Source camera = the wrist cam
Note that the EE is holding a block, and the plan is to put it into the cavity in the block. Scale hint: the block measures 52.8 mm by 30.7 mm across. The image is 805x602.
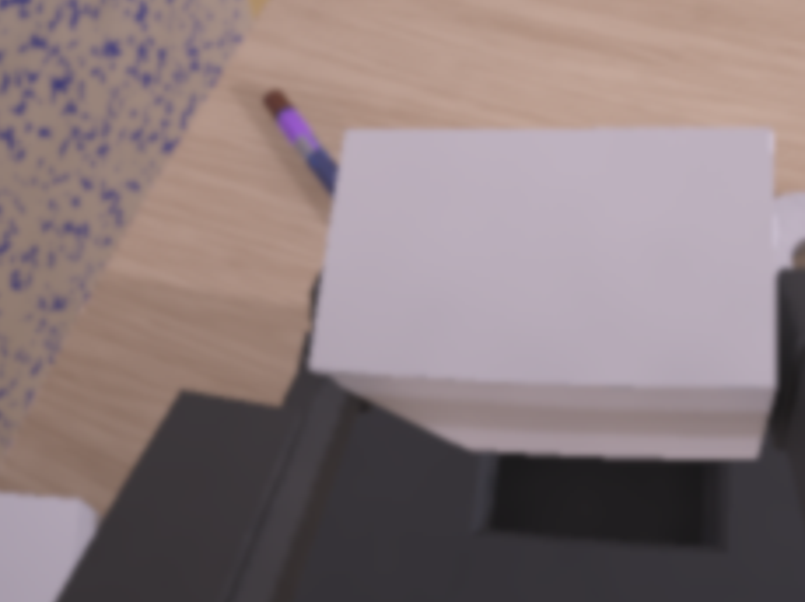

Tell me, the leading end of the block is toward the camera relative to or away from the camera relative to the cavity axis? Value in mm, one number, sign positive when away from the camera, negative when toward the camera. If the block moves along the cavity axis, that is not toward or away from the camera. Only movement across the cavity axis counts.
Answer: 1.5
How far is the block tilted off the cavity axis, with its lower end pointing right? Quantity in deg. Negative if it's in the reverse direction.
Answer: 8
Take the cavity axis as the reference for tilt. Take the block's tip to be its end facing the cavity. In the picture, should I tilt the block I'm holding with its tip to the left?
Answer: Yes
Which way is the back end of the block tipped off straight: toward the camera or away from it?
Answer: The back end is tipped toward the camera.
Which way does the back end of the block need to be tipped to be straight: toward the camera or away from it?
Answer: The back end needs to be tipped away from the camera.
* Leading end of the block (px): x=614, y=374
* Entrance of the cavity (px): x=604, y=472
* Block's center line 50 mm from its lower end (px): x=573, y=306
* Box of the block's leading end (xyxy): [468, 292, 757, 458]
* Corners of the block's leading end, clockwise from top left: x=482, y=292, x=757, y=296, x=756, y=458, x=468, y=448
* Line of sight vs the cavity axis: 18°
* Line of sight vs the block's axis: 13°
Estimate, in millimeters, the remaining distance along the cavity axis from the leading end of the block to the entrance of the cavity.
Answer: Can't tell exactly from this far: about 50 to 74 mm. A closer look would settle it.
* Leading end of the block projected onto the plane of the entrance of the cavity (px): x=599, y=465
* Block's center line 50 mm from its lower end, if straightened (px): x=636, y=233
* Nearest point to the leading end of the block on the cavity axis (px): x=621, y=383
